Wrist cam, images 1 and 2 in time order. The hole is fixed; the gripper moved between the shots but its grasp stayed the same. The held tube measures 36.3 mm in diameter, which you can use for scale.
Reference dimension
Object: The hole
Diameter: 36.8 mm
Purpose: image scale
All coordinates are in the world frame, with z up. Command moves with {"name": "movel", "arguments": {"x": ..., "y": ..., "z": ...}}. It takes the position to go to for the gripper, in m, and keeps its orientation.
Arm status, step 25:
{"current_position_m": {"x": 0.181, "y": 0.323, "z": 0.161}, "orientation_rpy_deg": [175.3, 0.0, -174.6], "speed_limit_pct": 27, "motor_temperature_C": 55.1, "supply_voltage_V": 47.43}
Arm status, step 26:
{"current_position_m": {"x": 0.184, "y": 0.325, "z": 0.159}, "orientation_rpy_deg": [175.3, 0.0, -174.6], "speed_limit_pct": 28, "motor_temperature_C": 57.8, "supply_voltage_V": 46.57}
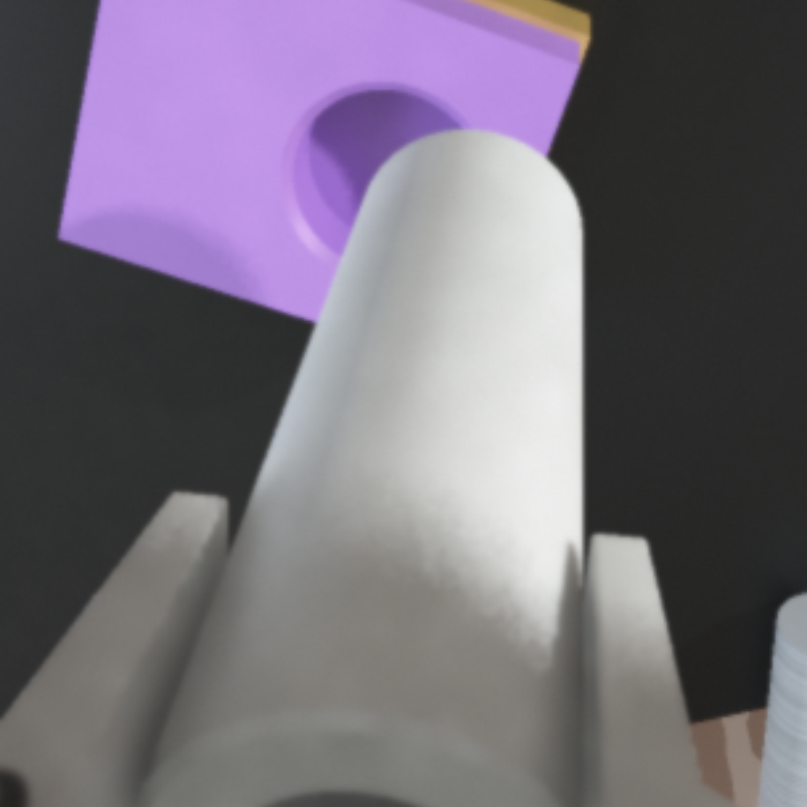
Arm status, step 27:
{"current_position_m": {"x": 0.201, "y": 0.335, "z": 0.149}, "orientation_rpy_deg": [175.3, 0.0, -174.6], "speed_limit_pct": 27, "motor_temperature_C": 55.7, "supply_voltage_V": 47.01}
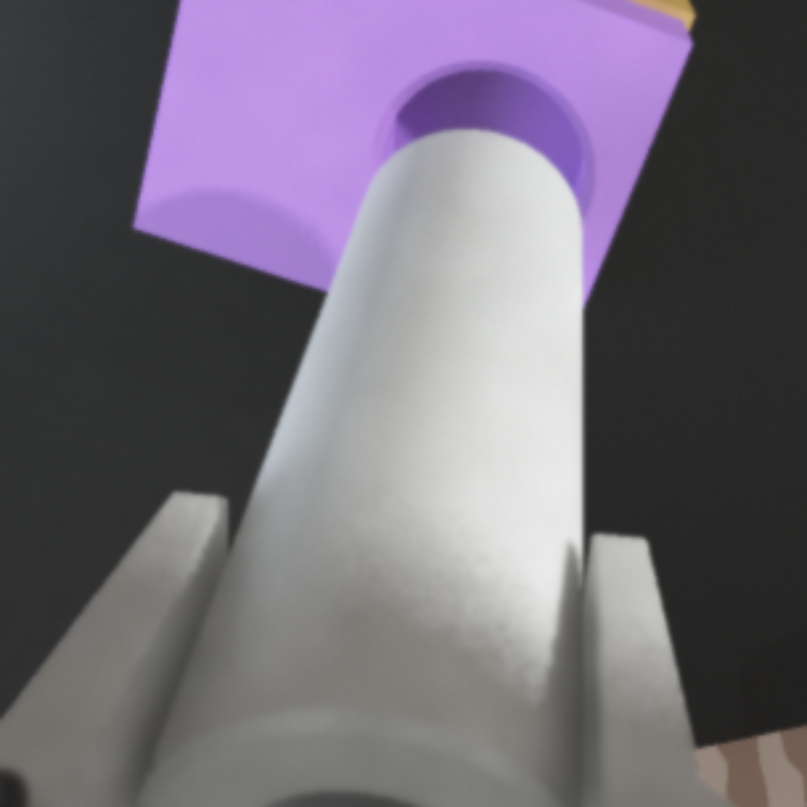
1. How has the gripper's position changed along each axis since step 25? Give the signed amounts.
{"x": 0.020, "y": 0.012, "z": -0.012}
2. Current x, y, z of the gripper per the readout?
{"x": 0.201, "y": 0.335, "z": 0.149}
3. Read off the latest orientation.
[175.3, 0.0, -174.6]
